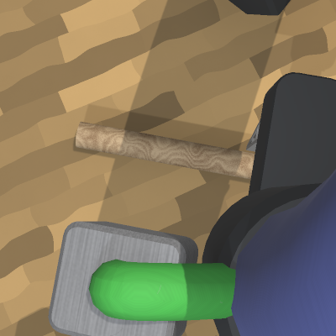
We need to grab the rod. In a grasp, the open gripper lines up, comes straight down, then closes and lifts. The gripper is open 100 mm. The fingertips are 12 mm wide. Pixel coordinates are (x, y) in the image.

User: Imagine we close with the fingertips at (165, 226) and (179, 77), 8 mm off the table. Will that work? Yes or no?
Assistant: Yes
